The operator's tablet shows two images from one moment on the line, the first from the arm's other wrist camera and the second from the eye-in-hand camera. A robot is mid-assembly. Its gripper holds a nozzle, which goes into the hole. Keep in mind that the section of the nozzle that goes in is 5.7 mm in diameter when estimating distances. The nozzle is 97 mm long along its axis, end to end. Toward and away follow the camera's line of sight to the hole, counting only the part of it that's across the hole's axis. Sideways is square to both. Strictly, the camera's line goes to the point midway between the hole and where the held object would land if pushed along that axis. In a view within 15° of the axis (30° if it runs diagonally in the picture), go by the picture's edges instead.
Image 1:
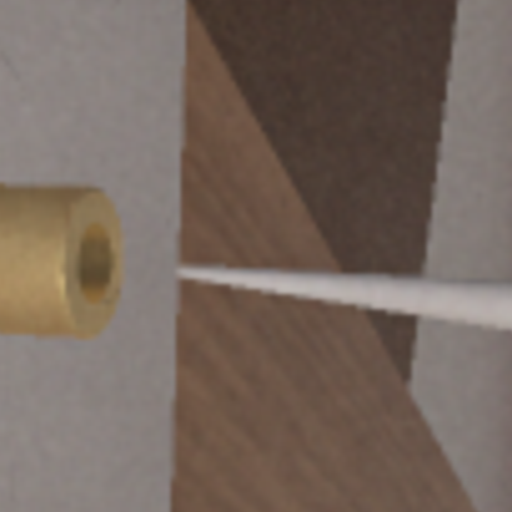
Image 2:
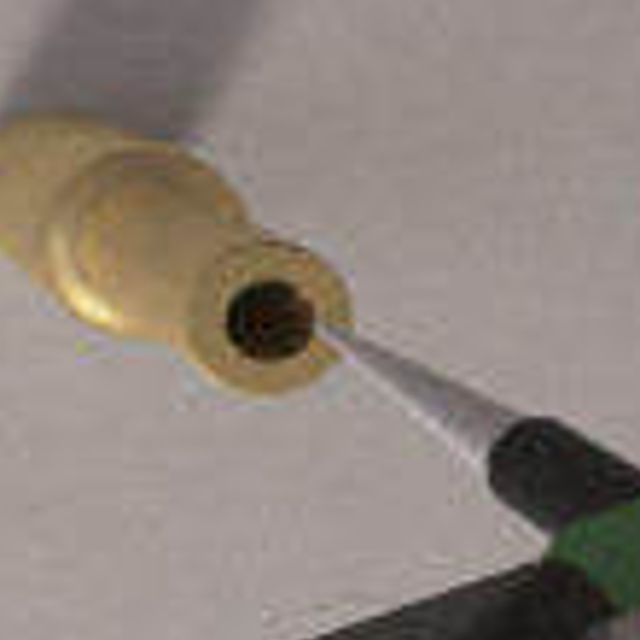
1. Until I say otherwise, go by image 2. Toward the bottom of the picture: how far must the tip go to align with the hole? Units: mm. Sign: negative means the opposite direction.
2.0

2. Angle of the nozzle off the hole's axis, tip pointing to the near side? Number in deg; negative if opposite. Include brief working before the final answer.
If it were straight, the nozzle would be seen about 19° from end-on
It's seen about 22° from end-on
Its tail end leans 22 - 19 = 3° to the far side, so its tip points to the near side
So: 3

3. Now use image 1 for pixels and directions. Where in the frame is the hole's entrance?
[95, 263]

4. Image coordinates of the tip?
[179, 271]

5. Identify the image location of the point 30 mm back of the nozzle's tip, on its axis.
[480, 302]

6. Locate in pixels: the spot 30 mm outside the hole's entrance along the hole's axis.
[391, 277]

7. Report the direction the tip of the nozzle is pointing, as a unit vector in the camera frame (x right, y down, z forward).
[-0.95, -0.11, 0.29]

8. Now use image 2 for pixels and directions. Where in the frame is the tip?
[319, 324]

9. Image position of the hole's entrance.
[271, 320]

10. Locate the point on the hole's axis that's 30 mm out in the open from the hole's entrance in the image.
[377, 387]

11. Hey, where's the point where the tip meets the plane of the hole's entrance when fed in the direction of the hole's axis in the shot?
[292, 309]

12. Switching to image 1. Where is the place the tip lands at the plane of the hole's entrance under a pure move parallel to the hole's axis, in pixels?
[104, 267]
